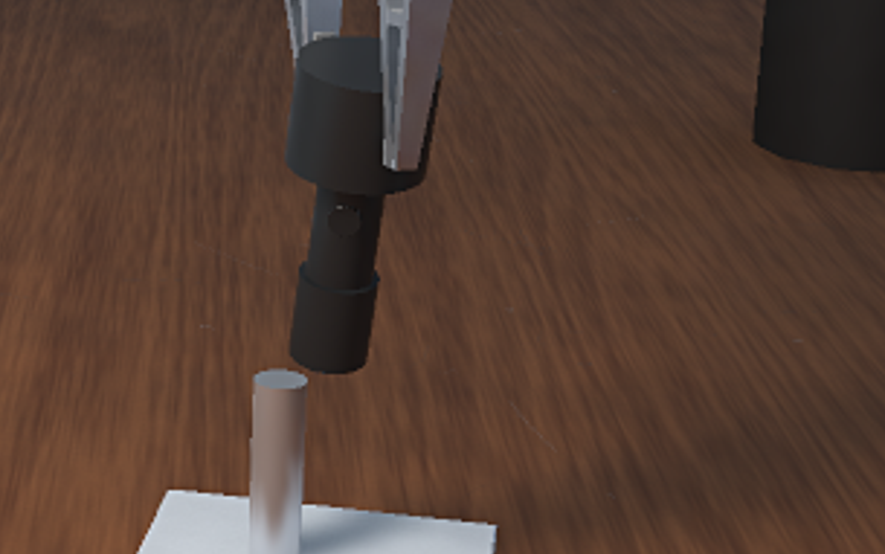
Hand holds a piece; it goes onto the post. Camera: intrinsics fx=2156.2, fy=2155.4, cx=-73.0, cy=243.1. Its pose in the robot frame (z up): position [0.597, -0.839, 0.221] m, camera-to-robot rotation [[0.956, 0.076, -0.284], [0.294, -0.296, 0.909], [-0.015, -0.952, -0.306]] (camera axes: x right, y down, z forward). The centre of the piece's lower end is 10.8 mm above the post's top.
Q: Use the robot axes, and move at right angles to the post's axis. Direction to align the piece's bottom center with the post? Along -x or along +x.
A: -x

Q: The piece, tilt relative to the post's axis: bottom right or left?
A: Left

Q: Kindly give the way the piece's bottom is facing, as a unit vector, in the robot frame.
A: [-0.10, 0.15, -0.98]

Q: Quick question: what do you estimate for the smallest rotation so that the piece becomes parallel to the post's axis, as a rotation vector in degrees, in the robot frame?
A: [-9, -6, 0]

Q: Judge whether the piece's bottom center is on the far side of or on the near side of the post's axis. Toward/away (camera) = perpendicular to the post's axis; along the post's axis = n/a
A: Near side

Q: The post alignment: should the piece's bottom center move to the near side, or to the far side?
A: Far side

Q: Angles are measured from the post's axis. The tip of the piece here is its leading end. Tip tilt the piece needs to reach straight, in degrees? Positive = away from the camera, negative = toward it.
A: -9.5°

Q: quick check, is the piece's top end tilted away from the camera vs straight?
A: no

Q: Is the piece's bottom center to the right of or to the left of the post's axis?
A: Right

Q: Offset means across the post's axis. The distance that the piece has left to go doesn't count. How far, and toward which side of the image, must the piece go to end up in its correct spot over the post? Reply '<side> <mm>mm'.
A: left 10mm
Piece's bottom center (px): (327, 354)
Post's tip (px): (280, 379)
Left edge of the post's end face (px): (253, 378)
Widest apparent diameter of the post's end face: 54 px
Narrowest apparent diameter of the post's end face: 19 px
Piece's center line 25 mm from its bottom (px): (342, 251)
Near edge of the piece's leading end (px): (326, 374)
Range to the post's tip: 48.2 cm
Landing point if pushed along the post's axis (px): (325, 402)
